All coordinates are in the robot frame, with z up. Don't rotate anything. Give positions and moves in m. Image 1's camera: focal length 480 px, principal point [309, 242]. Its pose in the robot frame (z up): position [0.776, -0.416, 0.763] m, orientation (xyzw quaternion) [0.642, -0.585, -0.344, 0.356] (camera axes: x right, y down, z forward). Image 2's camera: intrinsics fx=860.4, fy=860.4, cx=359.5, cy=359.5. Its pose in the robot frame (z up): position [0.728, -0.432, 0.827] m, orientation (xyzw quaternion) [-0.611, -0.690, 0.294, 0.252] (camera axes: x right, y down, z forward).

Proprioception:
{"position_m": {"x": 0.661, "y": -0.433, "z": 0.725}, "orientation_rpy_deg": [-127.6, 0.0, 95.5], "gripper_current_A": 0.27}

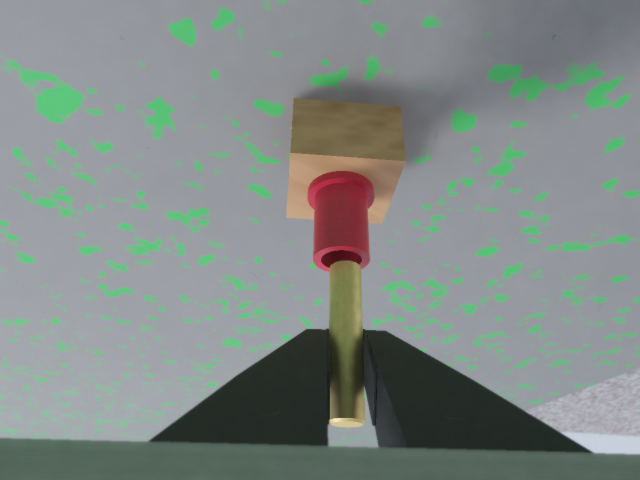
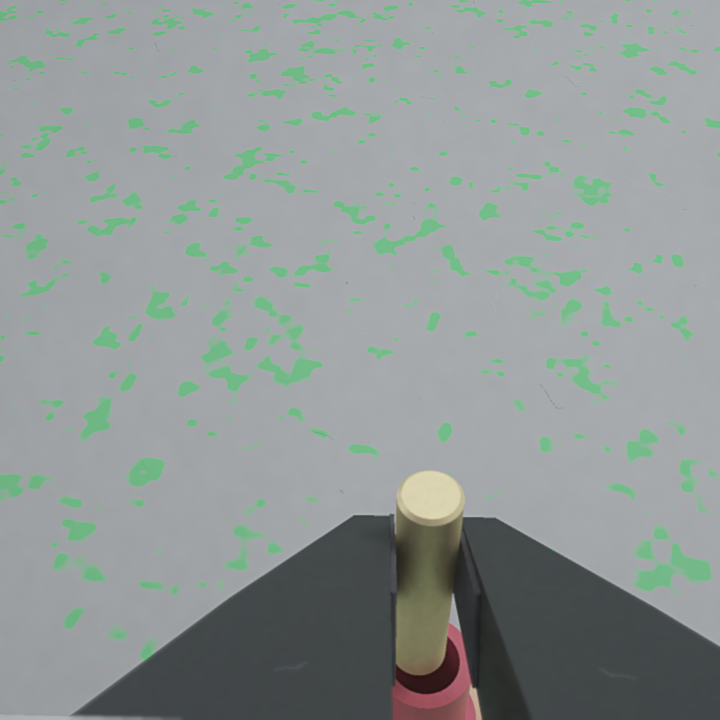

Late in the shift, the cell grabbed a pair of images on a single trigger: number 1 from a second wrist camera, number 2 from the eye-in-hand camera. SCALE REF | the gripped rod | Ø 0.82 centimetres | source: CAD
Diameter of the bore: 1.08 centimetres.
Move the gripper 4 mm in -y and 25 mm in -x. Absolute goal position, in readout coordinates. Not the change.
{"x": 0.636, "y": -0.437, "z": 0.725}
